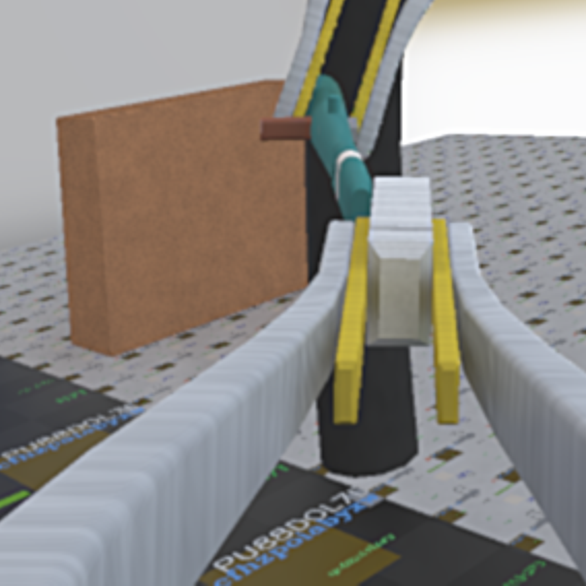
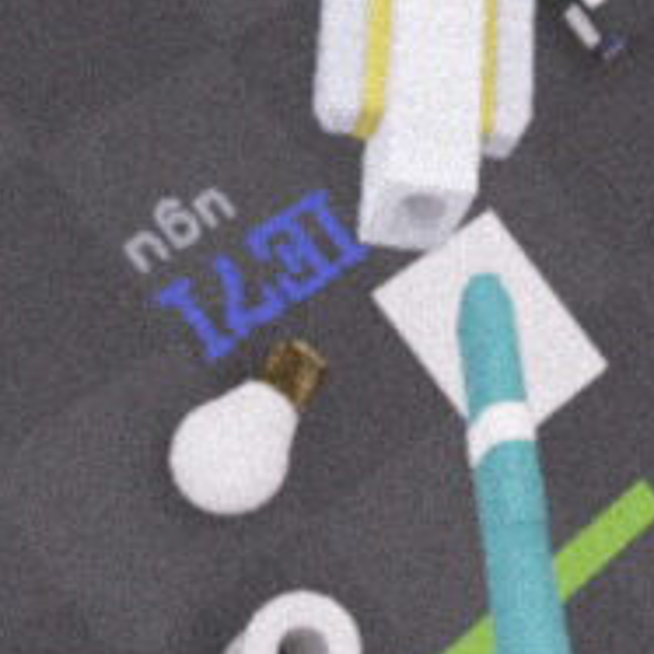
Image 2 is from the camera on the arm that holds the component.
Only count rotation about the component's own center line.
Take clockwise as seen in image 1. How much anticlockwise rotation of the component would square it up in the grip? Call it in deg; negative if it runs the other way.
-17
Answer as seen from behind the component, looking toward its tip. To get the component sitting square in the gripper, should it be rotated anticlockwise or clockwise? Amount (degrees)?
17° anticlockwise
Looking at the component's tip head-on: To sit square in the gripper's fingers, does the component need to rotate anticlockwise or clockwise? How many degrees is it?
17° clockwise
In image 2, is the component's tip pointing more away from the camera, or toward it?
away
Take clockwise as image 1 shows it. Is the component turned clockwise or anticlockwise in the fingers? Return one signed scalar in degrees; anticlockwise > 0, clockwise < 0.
17
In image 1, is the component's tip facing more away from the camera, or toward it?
toward
